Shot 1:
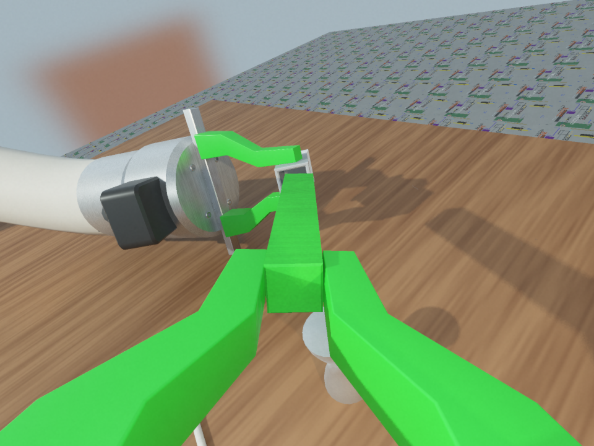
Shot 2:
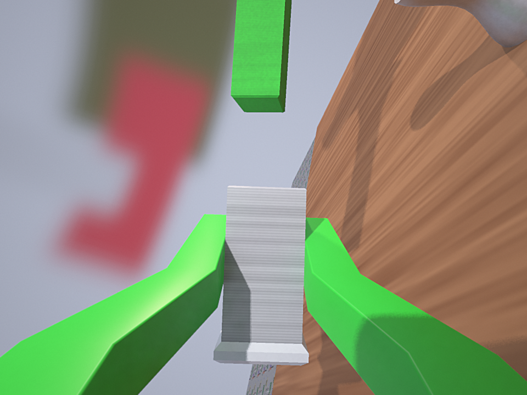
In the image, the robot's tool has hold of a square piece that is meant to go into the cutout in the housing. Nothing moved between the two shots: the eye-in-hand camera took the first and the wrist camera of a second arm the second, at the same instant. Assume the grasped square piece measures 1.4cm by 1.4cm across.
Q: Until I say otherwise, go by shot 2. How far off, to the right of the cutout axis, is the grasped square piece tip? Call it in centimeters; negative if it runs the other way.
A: -0.31

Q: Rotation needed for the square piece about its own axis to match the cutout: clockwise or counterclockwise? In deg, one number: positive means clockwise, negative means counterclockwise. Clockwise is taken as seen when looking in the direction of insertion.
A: -10

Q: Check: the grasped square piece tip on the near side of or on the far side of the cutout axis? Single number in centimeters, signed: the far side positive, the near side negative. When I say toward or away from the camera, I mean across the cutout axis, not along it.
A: 0.34

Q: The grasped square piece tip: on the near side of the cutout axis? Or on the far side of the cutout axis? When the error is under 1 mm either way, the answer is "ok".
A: far side

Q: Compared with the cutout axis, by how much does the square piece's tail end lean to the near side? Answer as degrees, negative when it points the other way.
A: 1

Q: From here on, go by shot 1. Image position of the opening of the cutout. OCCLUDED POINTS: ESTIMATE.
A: (294, 182)

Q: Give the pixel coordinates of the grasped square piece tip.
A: (299, 186)

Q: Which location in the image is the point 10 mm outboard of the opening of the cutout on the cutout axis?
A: (294, 186)

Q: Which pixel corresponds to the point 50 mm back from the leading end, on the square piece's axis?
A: (297, 224)

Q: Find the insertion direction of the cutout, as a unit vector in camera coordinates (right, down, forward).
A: [-0.02, -0.35, 0.94]

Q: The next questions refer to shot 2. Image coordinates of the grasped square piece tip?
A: (259, 105)

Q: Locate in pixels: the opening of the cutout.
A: (267, 189)

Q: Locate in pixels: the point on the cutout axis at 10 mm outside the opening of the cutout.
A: (268, 155)

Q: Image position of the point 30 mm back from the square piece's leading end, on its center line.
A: (265, 8)

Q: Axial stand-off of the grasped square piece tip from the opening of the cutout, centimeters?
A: 2.58 cm

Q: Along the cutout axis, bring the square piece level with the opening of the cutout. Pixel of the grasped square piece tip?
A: (256, 189)

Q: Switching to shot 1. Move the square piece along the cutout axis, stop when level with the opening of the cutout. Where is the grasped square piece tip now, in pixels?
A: (299, 176)

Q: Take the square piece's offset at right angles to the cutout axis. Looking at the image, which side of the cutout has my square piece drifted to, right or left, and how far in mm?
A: Right, 2.6 mm

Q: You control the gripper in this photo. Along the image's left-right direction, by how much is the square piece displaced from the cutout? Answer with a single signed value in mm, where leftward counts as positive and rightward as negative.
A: -2.6 mm

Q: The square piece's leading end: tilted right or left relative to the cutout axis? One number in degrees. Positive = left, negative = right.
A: -1
